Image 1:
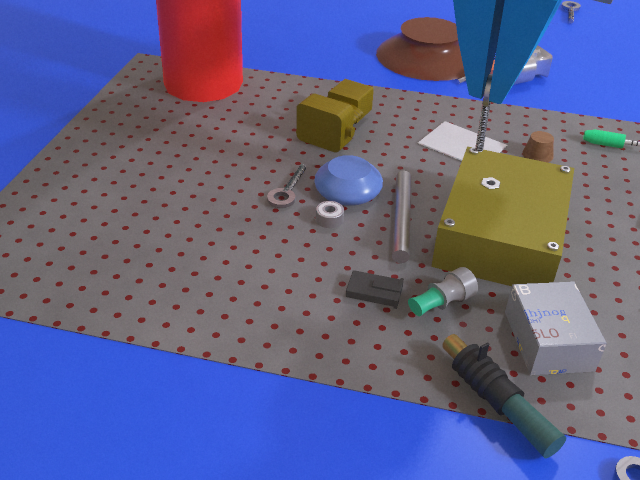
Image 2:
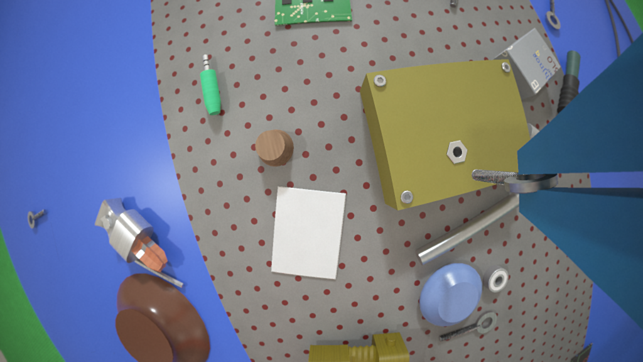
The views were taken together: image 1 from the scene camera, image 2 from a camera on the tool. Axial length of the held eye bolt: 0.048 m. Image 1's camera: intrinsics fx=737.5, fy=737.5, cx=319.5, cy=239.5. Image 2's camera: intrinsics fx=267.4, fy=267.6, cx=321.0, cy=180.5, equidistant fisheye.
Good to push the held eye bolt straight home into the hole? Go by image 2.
No. Tilt the held eye bolt's back end 2° up in the image and 3° farther from the camera, pivoting on its tip. Move the held eye bolt 11.4 mm up in the image and 1.7 mm farther from the camera. Then guide it straight in.
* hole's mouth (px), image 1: (490, 182)
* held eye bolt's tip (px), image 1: (479, 150)
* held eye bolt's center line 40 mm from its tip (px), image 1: (488, 89)
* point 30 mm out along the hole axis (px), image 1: (499, 141)
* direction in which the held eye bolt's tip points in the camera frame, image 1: [-0.01, 0.81, 0.59]
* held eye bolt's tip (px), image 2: (475, 174)
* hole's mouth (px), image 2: (457, 152)
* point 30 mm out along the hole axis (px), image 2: (489, 146)
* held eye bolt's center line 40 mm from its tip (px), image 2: (532, 181)
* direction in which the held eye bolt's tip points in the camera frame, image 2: [0.07, -0.07, 0.99]
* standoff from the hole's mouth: 19.2 mm
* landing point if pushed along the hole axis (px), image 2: (456, 174)
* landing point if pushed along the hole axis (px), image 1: (473, 176)
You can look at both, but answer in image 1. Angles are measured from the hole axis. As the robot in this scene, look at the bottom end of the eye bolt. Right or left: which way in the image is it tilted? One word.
right
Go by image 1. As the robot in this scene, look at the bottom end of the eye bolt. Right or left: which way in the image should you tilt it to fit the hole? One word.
left
